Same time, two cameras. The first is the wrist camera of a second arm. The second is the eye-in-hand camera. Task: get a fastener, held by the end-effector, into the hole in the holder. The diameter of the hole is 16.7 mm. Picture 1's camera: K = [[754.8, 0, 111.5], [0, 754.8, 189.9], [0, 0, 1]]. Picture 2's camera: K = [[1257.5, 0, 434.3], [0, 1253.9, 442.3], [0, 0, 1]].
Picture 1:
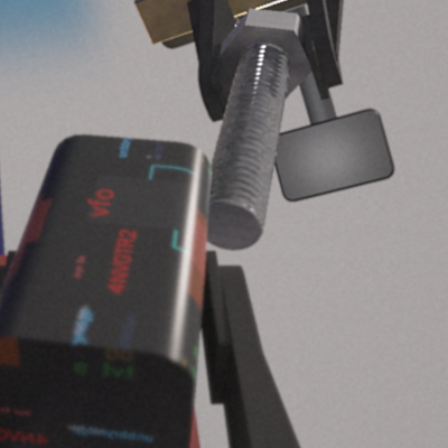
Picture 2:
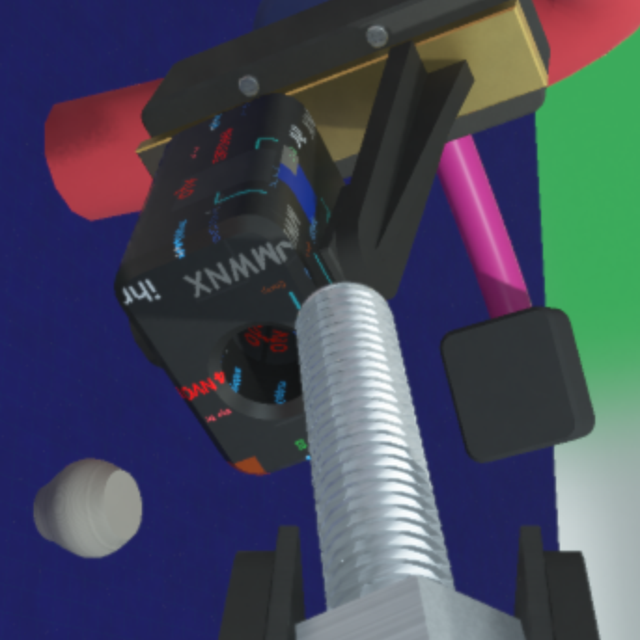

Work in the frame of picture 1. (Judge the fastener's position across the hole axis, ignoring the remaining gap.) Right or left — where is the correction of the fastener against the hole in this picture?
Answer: Left
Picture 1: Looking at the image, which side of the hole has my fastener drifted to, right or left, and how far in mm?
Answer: Right, 20.4 mm
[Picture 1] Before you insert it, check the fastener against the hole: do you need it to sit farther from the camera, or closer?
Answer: Closer
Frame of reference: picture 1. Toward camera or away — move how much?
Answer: 9.1 mm toward the camera.
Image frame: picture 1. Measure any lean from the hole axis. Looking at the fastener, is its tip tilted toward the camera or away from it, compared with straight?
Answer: away
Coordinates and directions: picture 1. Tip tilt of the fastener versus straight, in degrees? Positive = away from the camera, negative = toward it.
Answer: +4°
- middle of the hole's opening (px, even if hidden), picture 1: (137, 218)
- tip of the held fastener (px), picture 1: (229, 227)
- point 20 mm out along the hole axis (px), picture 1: (147, 165)
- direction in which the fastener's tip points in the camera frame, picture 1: [-0.26, 0.62, -0.74]
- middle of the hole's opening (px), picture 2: (267, 371)
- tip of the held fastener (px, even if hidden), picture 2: (343, 322)
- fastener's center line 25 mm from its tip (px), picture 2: (359, 412)
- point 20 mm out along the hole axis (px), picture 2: (256, 439)
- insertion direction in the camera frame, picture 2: [-0.02, -0.59, 0.80]
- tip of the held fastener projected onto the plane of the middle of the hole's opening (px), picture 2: (346, 286)
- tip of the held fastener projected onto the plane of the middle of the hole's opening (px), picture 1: (227, 261)
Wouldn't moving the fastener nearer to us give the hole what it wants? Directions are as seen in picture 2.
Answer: No
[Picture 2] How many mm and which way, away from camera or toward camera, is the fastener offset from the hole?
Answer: 19.2 mm toward the camera.
